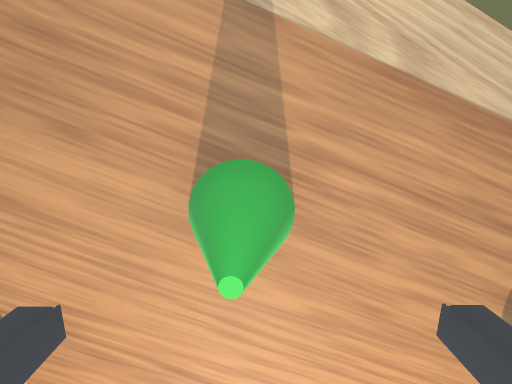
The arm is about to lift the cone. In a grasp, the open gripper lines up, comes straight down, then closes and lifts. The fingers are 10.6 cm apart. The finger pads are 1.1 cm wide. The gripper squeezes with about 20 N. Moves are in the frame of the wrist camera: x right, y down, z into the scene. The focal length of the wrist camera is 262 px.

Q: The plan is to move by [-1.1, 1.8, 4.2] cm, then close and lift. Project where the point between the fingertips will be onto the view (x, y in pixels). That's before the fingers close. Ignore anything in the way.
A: [229, 313]

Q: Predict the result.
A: The fingers miss it, and close on air.
